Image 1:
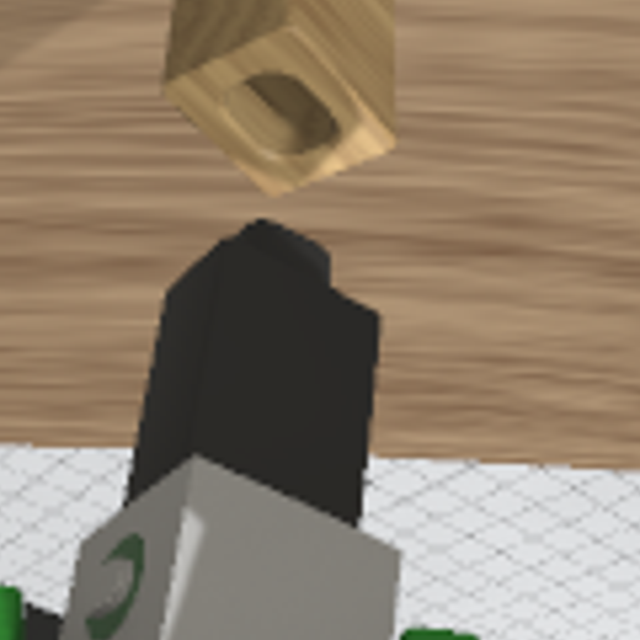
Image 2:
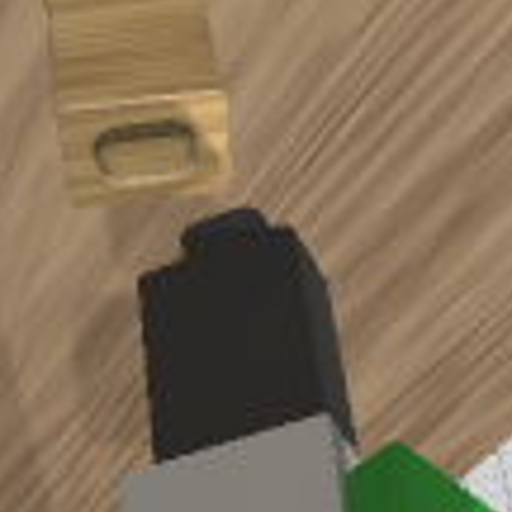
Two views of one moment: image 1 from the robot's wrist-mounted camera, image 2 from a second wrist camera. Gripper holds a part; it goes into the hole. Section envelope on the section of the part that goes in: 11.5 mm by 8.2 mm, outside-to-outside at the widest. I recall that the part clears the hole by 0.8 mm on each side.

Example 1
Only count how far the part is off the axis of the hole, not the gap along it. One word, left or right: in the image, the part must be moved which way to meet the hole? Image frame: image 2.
left
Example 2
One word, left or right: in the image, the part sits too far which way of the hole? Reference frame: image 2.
right
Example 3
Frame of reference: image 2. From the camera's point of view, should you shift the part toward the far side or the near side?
The near side
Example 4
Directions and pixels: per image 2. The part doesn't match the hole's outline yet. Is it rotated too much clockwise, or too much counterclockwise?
It's rotated too much counterclockwise.
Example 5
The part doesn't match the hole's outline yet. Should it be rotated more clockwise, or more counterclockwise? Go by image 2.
It should be rotated more clockwise.
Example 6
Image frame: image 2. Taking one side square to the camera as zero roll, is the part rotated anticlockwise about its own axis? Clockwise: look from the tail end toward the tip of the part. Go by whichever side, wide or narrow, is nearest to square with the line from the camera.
Yes
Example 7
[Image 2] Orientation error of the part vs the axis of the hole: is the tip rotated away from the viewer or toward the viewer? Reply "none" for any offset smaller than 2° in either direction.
Toward
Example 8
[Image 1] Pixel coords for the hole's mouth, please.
(280,118)
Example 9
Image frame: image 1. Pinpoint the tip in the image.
(280,250)
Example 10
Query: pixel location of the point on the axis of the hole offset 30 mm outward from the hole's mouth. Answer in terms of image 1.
(265,327)
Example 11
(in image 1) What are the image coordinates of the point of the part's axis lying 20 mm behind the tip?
(259,393)
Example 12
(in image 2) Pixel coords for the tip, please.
(226,232)
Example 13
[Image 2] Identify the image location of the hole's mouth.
(146,153)
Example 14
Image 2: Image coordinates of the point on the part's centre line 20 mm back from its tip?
(244,357)
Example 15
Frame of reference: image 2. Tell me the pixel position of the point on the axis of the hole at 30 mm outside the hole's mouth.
(171,325)
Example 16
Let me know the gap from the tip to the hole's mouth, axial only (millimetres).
10.9
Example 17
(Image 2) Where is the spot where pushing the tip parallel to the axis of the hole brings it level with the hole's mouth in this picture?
(215,175)
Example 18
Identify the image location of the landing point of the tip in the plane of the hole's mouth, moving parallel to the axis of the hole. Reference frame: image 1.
(285,181)
